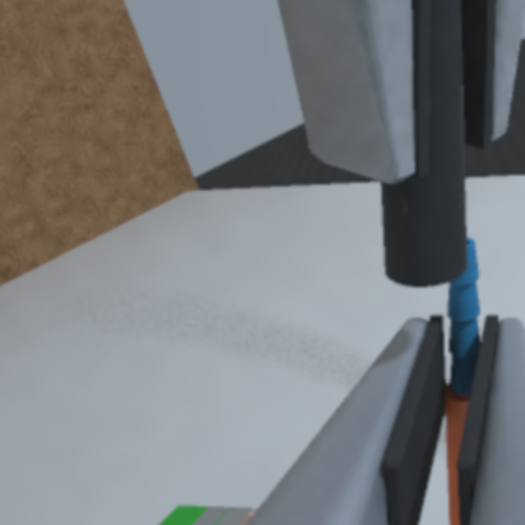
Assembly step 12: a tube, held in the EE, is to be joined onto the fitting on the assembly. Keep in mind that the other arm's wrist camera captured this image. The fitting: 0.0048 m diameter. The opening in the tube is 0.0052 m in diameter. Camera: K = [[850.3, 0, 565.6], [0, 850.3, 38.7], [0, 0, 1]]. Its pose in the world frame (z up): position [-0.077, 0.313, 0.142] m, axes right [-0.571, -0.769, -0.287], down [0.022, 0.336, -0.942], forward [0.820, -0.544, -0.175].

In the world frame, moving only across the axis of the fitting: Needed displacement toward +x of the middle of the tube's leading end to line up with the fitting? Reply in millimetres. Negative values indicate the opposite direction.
+4.9

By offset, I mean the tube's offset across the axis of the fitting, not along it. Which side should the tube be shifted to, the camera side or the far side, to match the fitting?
The far side, 8.0 mm.

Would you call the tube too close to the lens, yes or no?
Yes

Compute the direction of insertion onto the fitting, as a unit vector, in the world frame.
[0.17, 0.22, -0.96]

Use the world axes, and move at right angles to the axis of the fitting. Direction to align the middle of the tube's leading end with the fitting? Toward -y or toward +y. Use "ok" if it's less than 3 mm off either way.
-y

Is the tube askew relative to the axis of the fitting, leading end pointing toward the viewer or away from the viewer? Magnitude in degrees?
0°

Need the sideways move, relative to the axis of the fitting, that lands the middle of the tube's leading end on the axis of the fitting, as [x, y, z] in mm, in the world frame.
[4.9, -7.8, -1.0]

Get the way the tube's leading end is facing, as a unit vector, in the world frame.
[0.17, 0.23, -0.96]

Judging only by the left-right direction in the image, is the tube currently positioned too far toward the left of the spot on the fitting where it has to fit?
Yes
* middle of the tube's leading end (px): (426, 269)
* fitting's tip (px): (461, 242)
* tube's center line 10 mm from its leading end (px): (423, 196)
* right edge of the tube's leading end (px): (467, 266)
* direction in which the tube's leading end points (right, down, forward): [0.00, 0.98, 0.19]
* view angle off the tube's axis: 65°
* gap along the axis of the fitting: 0.2 mm
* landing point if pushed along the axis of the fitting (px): (426, 270)
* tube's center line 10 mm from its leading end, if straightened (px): (423, 196)
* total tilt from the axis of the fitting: 0°
